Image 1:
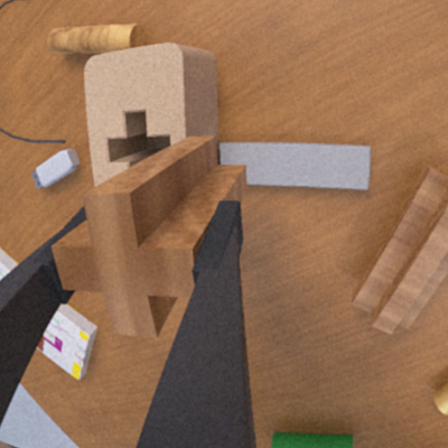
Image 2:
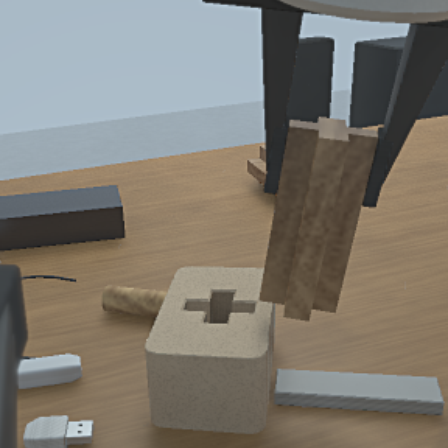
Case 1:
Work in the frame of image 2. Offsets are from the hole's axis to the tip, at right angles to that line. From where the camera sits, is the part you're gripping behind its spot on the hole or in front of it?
In front

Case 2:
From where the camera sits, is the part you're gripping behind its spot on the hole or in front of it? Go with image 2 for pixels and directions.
In front

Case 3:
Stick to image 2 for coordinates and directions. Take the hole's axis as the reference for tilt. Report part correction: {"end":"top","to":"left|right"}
{"end":"top","to":"left"}

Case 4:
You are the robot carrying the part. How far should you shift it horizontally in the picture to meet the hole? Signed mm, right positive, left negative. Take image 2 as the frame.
-37.5 mm
